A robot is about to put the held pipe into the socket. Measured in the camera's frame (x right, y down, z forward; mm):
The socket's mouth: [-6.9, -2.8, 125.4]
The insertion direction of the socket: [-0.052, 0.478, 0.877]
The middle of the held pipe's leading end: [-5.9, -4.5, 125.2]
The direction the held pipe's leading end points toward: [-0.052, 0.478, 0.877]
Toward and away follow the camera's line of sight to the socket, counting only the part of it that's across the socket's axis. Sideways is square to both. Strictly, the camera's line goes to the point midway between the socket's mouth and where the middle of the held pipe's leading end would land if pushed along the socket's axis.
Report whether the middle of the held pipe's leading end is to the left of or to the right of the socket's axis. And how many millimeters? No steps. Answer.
Right, 1 mm
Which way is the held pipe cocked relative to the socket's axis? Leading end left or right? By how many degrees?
0.0 degrees
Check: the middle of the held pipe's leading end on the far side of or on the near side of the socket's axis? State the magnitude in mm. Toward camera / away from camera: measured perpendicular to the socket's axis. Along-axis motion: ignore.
Far side, 1 mm
